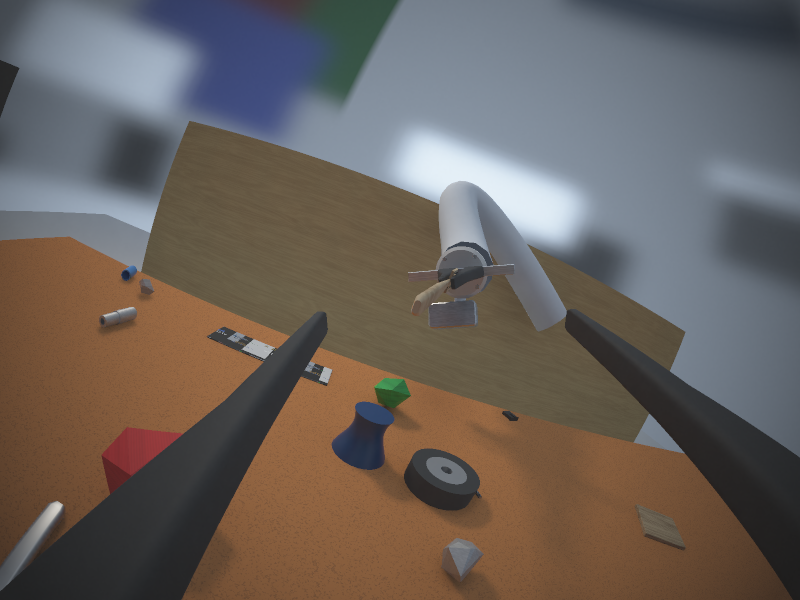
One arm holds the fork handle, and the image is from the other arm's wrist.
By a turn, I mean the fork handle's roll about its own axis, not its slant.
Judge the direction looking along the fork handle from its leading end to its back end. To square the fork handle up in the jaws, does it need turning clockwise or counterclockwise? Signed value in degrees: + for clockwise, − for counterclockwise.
-27
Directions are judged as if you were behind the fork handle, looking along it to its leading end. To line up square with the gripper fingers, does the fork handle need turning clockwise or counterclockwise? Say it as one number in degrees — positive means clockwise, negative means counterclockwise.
27
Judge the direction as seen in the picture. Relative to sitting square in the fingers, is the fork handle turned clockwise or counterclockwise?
clockwise
